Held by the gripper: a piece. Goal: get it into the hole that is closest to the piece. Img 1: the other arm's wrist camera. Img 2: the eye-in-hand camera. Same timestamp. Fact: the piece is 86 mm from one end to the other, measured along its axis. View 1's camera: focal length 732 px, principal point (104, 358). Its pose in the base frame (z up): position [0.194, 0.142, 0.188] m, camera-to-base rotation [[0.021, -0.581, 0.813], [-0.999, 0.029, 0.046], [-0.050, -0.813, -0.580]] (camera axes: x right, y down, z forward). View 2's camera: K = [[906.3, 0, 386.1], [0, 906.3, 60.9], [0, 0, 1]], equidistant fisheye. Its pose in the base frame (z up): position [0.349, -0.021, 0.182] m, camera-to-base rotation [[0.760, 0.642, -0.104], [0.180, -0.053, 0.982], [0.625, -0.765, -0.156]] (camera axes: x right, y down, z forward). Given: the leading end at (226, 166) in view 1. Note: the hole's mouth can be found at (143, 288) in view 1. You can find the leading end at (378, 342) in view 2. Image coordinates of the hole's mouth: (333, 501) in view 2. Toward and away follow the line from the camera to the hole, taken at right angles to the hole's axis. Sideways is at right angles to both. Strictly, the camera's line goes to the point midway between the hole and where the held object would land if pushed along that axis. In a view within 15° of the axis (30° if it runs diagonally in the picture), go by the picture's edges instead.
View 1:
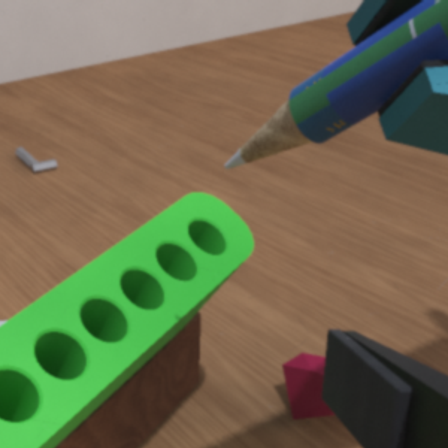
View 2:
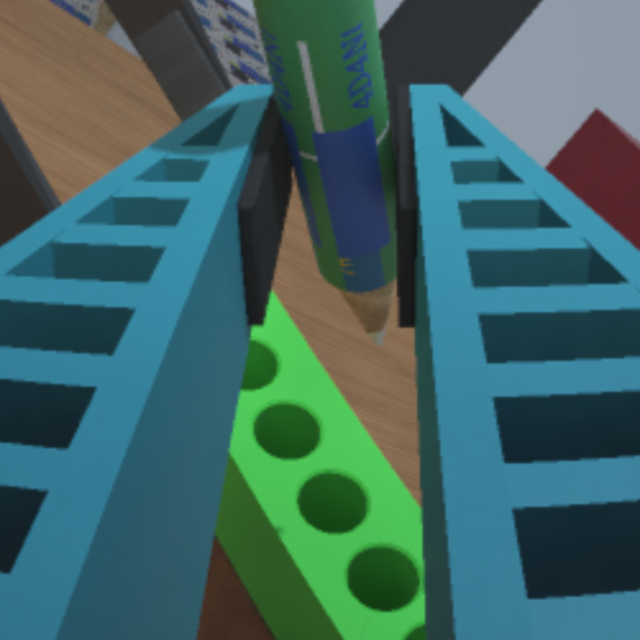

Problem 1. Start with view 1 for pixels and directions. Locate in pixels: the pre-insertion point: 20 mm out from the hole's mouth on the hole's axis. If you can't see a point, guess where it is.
(177, 245)
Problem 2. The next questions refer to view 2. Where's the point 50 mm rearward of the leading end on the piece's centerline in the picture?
(338, 136)
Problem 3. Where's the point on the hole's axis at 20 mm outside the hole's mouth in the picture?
(349, 454)
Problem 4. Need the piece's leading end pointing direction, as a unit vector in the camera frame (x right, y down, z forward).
[0.09, 0.75, 0.66]
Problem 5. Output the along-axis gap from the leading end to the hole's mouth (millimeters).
50.6 mm
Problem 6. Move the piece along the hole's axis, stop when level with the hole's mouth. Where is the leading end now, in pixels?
(332, 484)
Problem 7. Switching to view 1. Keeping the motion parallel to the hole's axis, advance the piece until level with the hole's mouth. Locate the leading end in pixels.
(132, 288)
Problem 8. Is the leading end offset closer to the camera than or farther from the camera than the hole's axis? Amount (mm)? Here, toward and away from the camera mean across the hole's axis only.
closer, 3.2 mm
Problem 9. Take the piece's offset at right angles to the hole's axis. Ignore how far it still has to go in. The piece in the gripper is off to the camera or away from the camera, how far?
To the camera, 3.2 mm.
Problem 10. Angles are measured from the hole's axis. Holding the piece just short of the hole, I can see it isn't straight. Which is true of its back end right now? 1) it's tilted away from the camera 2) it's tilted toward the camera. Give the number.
2
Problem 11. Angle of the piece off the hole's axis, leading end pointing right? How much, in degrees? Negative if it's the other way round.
-17
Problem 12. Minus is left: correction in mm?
2.4 mm
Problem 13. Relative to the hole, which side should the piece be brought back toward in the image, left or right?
Right
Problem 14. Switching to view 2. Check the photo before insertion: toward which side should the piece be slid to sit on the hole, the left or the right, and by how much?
The right, 1.3 mm
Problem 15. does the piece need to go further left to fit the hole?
no
